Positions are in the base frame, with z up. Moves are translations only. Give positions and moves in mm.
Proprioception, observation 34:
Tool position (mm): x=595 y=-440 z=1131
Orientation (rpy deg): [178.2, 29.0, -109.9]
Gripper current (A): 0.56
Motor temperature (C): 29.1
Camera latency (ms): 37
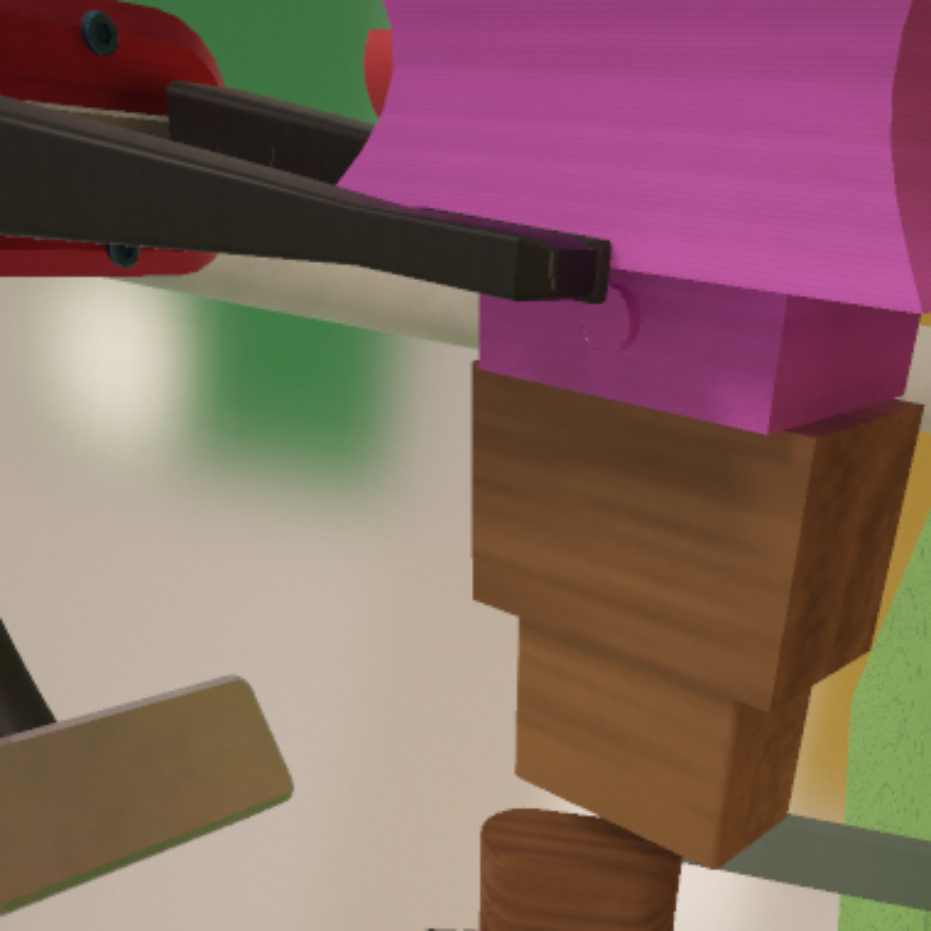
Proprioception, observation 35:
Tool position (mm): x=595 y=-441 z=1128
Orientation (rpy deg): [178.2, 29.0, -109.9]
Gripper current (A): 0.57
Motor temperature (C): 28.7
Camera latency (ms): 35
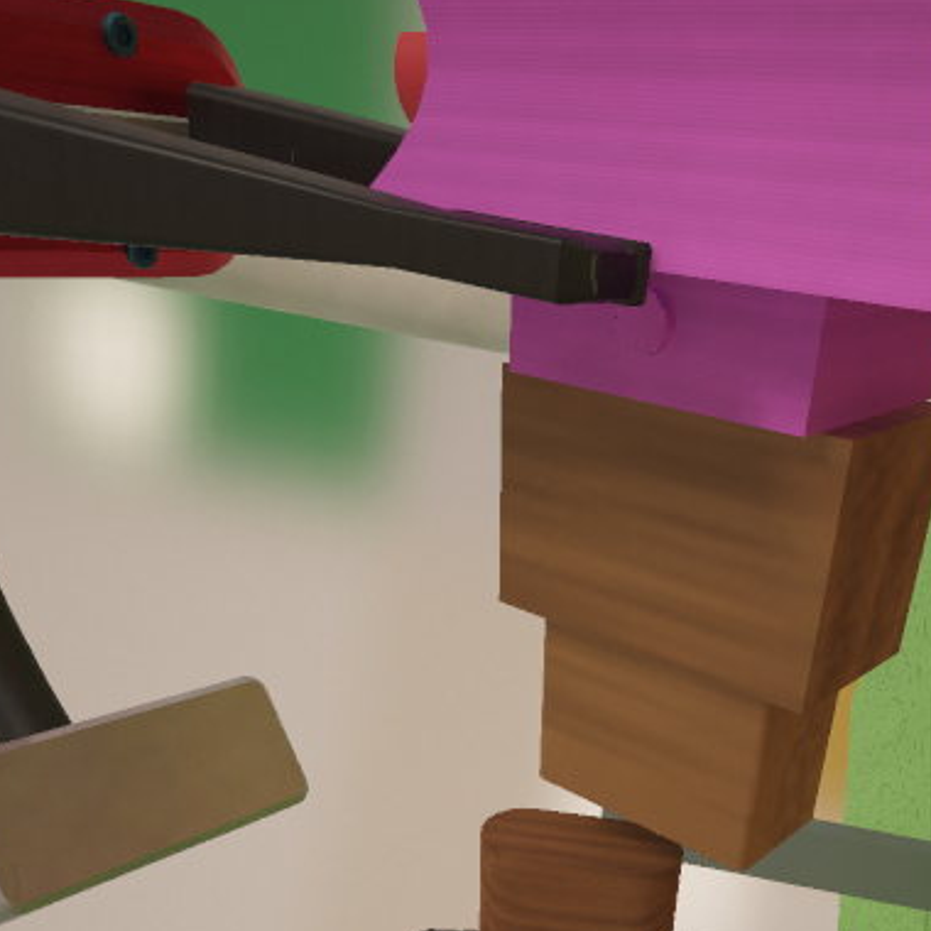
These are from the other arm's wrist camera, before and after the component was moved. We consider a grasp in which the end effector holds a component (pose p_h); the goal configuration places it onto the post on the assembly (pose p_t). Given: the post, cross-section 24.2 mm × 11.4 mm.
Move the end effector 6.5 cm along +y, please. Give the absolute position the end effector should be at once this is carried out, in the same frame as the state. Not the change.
x=595 y=-376 z=1128
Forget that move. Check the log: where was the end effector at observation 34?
x=595 y=-440 z=1131
